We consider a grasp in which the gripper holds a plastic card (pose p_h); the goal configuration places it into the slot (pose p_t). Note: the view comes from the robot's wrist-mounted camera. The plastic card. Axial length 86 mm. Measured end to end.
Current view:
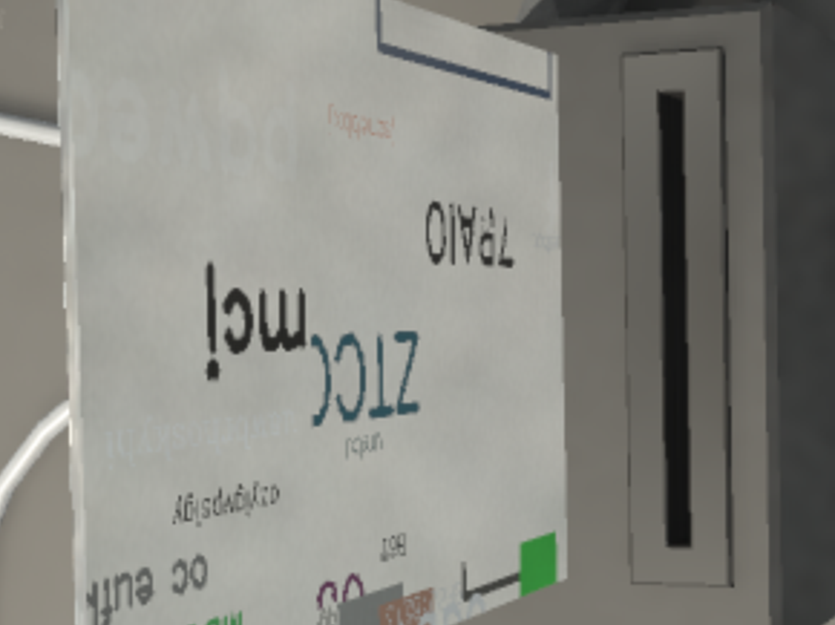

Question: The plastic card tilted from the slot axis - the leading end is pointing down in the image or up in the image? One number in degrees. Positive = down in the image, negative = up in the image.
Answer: -0.3

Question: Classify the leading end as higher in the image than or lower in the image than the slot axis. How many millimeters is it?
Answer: 0 mm

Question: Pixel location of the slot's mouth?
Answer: (674, 319)

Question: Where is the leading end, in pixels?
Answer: (558, 318)

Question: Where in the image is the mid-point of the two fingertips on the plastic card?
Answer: (204, 329)

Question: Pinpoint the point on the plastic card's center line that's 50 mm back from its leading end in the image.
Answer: (339, 324)

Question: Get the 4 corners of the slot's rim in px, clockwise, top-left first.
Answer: (658, 91), (682, 89), (690, 546), (666, 545)

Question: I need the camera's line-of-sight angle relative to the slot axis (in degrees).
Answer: 16.7°

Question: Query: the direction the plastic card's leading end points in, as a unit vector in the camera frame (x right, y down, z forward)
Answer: [0.37, -0.04, 0.93]

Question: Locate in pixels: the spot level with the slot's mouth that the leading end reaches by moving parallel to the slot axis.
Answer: (671, 316)
